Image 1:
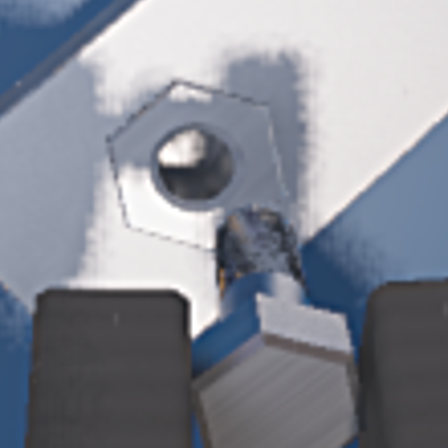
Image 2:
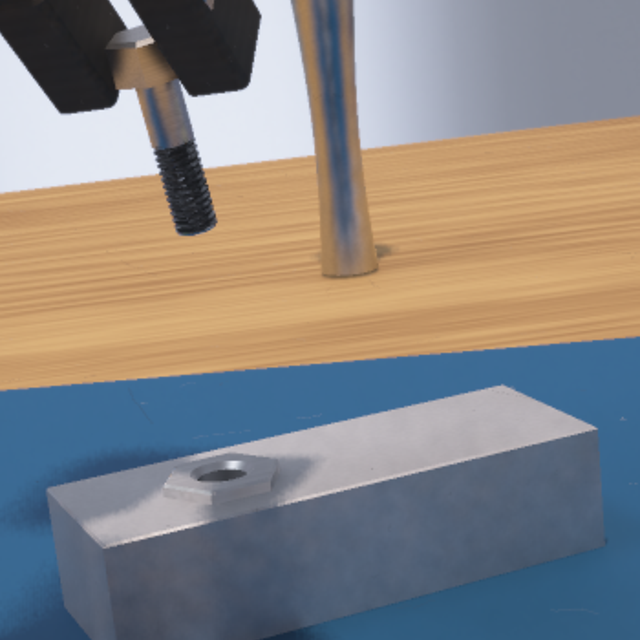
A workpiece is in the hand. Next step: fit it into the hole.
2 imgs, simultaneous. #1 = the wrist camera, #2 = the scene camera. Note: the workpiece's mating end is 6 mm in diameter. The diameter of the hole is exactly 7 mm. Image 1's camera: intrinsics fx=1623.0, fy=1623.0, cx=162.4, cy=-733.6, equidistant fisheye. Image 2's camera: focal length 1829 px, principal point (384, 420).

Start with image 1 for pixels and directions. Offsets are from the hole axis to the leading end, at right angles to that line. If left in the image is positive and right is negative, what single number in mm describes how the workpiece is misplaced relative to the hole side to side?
-0.8 mm
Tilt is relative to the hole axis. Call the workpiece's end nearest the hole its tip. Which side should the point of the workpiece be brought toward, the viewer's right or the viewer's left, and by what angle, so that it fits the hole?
The viewer's left, 4.1°
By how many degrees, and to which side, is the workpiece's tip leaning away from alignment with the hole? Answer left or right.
4.1 degrees, right
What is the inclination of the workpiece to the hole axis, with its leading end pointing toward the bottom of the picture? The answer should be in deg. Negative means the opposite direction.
-10.5
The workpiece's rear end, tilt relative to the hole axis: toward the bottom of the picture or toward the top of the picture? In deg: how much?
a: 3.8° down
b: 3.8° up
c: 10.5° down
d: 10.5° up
c
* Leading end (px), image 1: (254, 240)
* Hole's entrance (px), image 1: (197, 168)
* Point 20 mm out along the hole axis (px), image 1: (220, 207)
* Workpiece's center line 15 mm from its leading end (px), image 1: (266, 326)
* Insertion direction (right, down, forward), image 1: [-0.07, 0.38, 0.92]
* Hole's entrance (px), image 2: (221, 471)
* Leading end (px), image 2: (197, 228)
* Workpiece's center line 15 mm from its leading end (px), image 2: (167, 122)
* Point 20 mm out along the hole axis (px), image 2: (204, 333)
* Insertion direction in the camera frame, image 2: [0.09, 0.95, 0.30]
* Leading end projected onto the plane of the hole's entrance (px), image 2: (227, 470)
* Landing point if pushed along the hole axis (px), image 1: (206, 165)
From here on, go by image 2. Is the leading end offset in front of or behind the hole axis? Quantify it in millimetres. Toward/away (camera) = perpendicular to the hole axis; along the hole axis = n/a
0.1 mm in front
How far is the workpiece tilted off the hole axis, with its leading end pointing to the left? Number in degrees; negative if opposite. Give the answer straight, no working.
-8.0
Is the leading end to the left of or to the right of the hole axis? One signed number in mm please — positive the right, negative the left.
0.9
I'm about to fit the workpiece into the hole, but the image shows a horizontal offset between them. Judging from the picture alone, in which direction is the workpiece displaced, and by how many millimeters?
Right, 0.9 mm.
